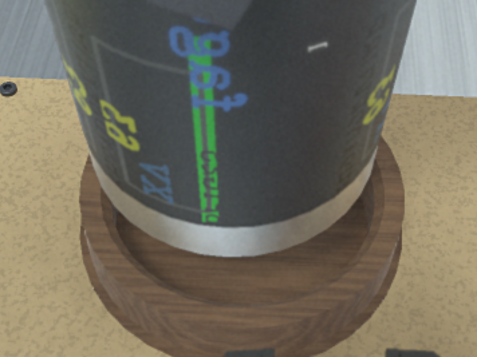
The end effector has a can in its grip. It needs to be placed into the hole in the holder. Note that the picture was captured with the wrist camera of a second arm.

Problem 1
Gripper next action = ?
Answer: Tilt the can's upper end 6° away from the viewer, pivoting on its lower end. Move the can 2.3 mm to the right and 1.9 mm away from the viewer. Then guide it straight in.
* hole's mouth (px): (243, 184)
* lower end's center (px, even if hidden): (234, 136)
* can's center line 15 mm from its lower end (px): (233, 89)
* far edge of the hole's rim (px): (245, 90)
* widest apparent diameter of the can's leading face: 262 px
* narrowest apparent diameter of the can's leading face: 212 px
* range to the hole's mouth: 17.6 cm
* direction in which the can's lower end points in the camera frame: [-0.03, 0.50, 0.87]
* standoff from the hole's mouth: 18.2 mm
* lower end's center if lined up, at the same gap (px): (245, 130)
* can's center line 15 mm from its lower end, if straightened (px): (234, 84)
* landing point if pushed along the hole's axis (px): (233, 190)
